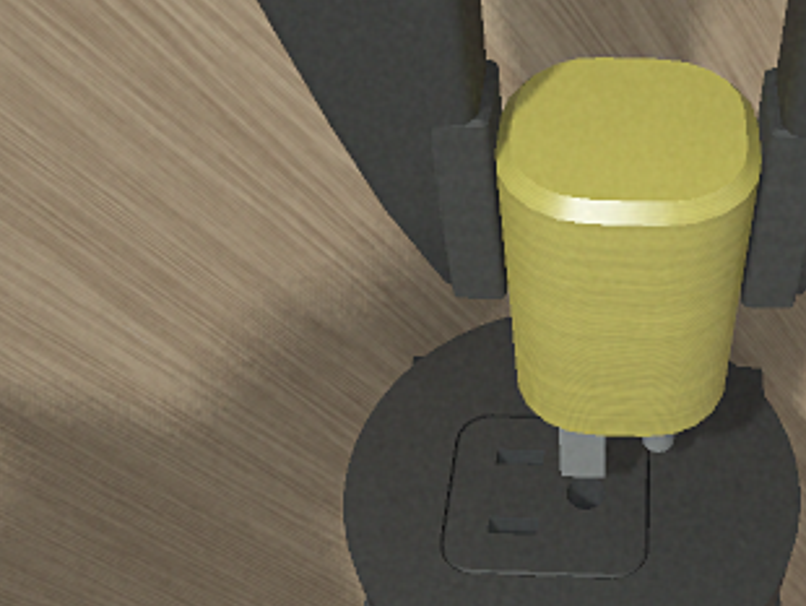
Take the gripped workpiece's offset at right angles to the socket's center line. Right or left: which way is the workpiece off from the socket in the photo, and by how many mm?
Right, 11.0 mm
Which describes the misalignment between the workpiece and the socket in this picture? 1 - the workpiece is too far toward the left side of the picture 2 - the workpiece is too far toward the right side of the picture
2
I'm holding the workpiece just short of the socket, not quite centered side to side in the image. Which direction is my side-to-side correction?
Leftward.
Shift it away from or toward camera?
Toward
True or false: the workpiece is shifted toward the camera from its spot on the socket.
False
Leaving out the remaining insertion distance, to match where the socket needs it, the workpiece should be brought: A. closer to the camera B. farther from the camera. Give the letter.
A
